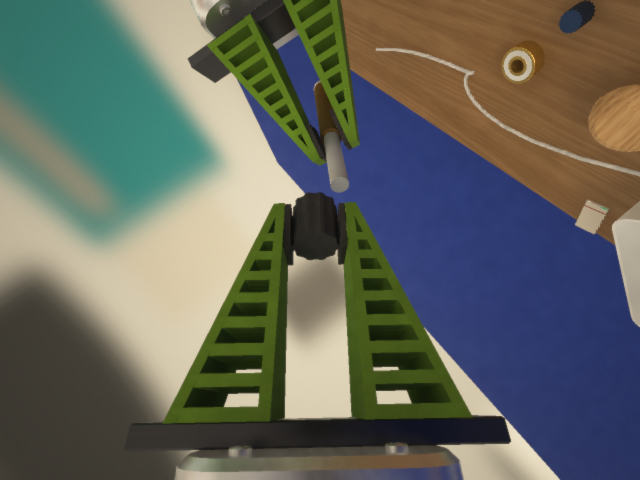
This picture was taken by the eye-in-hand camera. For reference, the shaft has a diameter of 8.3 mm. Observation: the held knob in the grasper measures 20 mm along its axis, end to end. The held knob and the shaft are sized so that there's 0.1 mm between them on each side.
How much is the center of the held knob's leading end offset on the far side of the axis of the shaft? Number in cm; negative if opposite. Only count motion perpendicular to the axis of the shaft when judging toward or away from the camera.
0.11

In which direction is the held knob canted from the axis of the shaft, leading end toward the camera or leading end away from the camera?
toward

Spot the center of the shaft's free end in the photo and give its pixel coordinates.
[339, 184]

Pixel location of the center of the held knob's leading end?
[314, 207]

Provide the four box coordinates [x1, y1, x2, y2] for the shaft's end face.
[330, 177, 349, 192]

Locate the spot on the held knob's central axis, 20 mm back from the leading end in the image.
[315, 246]

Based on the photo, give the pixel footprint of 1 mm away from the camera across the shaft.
1.8

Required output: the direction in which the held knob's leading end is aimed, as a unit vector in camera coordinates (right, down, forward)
[-0.02, -0.79, 0.62]

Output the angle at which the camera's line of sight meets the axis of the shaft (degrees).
37 degrees

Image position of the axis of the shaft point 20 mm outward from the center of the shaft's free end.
[345, 215]

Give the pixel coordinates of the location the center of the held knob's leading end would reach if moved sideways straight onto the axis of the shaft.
[342, 201]

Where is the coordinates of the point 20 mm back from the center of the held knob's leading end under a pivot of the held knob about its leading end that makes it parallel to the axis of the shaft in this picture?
[317, 242]

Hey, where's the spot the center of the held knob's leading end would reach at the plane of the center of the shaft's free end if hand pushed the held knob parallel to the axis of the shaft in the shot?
[313, 190]
